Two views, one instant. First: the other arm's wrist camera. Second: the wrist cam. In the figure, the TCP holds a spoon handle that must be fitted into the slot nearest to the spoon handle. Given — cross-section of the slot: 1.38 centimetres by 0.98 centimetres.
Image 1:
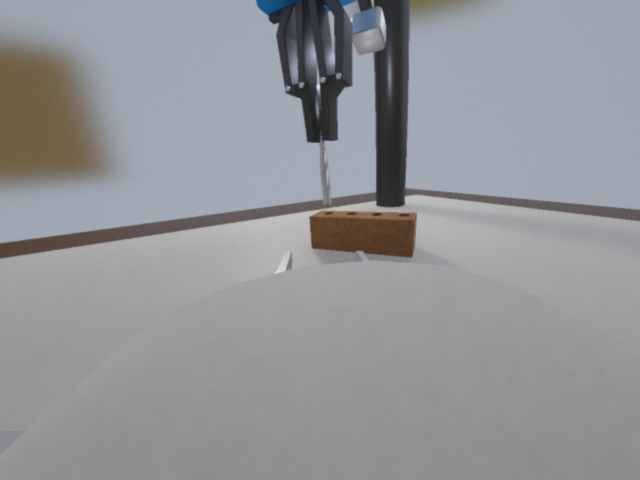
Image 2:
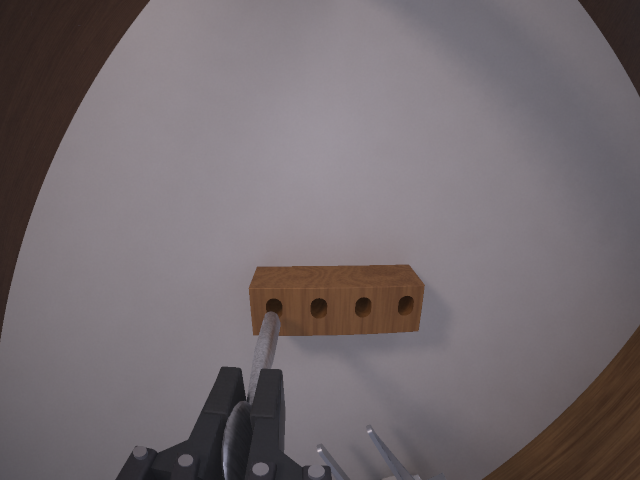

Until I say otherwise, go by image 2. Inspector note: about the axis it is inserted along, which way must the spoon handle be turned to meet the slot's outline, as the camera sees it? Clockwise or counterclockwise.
clockwise
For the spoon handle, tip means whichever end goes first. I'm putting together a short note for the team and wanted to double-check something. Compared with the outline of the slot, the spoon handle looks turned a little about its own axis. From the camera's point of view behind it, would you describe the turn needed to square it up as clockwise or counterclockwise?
Clockwise
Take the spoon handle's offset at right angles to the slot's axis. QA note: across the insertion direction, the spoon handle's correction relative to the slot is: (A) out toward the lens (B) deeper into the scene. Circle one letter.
A
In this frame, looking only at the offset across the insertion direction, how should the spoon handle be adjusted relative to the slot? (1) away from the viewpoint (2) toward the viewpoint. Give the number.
2
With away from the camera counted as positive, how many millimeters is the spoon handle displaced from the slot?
1.8 mm
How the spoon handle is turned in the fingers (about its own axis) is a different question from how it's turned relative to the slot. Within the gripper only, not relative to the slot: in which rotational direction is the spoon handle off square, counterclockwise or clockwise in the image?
Counterclockwise
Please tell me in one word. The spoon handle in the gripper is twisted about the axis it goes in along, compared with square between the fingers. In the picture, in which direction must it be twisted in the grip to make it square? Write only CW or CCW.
CW
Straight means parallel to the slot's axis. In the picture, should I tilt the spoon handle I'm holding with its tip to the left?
Yes
